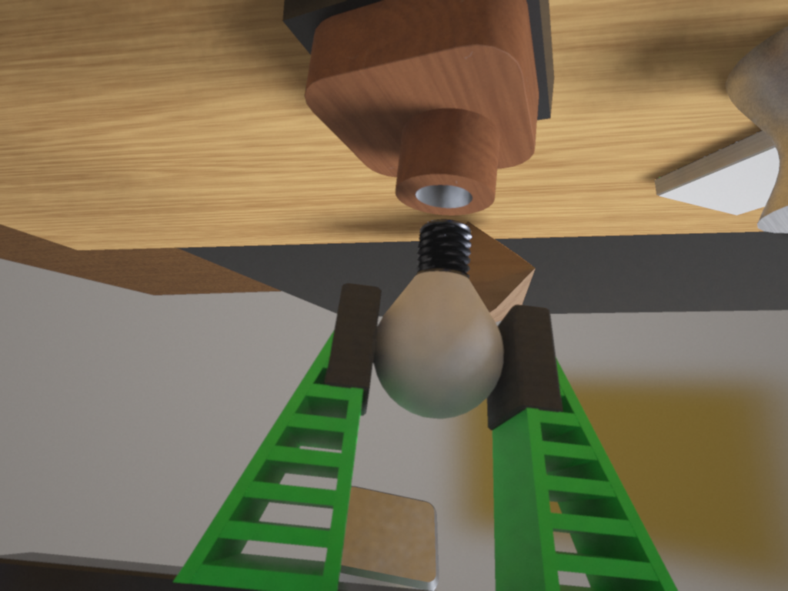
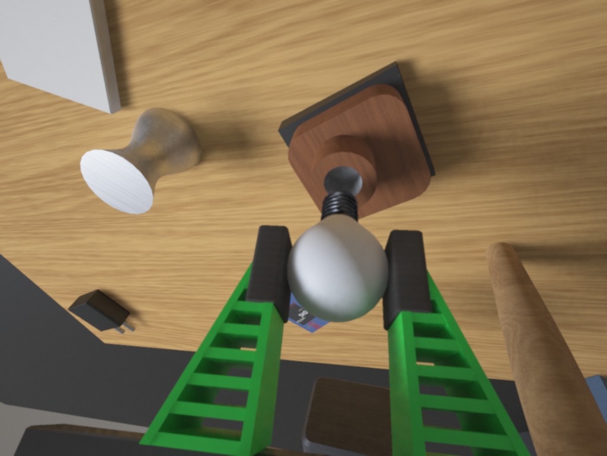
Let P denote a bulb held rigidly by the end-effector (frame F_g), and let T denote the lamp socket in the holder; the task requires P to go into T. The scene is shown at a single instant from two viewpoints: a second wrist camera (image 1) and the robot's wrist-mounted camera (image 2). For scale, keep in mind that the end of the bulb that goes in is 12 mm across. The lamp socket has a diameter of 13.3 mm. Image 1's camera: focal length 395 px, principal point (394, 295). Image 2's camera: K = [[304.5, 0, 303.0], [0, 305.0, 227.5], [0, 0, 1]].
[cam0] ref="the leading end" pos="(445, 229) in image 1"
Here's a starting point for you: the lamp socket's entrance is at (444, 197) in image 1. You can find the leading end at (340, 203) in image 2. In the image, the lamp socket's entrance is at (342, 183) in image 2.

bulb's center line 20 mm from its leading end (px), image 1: (439, 316)
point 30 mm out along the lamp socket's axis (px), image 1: (431, 323)
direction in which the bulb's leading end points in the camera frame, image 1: [0.10, -0.96, 0.26]
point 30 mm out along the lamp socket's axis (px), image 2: (341, 238)
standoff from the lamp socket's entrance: 8.8 mm
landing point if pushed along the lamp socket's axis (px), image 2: (340, 190)
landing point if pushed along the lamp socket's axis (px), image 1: (449, 193)
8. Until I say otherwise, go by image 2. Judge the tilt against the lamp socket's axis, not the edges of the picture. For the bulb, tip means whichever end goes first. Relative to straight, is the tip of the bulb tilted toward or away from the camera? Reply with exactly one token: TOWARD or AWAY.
TOWARD
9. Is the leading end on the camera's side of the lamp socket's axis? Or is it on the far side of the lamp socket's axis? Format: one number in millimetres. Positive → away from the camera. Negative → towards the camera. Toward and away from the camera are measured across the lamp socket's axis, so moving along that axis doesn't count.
+2.7
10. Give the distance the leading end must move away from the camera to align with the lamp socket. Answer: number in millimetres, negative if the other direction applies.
-2.7
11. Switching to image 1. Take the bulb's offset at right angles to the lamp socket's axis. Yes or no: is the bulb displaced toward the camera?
Yes
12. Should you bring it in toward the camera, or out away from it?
Out away from it
